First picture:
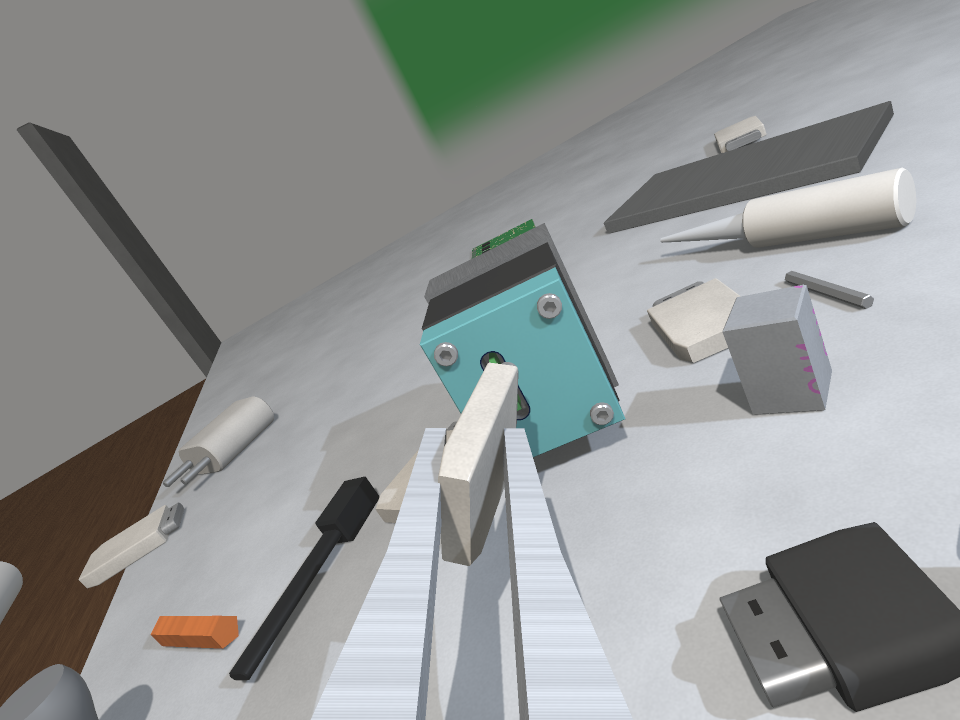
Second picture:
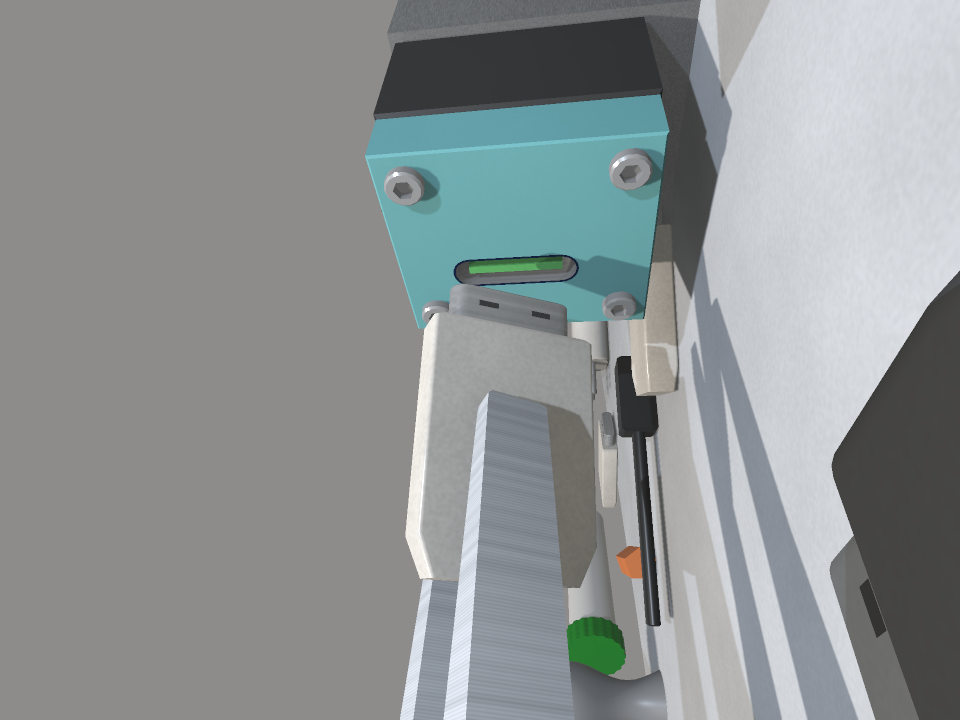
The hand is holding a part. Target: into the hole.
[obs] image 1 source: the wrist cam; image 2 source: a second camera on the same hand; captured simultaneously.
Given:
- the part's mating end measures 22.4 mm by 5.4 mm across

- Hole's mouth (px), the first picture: [505, 386]
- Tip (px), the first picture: [508, 397]
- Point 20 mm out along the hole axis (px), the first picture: [507, 421]
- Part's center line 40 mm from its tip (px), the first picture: [466, 495]
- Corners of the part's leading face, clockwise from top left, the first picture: [498, 360], [518, 363], [516, 431], [497, 428]
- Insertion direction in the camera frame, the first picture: [0.02, -0.41, 0.91]
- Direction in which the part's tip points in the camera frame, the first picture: [0.26, -0.48, 0.84]
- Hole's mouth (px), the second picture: [515, 270]
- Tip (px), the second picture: [510, 300]
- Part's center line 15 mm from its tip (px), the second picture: [507, 377]
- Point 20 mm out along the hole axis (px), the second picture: [513, 352]
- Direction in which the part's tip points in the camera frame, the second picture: [0.05, -0.92, 0.38]
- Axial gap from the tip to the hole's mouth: 0.8 cm
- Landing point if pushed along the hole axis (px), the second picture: [511, 267]
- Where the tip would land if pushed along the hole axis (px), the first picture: [507, 383]
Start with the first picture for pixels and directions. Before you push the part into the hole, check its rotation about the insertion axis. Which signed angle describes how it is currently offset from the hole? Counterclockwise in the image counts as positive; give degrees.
-28°
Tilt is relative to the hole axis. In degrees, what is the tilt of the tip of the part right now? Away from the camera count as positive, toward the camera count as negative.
-5°
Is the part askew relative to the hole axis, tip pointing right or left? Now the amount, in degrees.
Right, 15°
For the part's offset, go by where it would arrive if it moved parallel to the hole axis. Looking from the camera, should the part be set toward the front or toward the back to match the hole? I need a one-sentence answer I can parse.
It should be set toward the back.
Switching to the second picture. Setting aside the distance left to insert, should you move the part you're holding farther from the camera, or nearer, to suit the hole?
Farther
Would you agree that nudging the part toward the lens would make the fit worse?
Yes
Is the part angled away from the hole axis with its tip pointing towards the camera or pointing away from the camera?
Towards
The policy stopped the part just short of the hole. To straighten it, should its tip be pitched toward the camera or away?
Its tip should be pitched away from the camera.
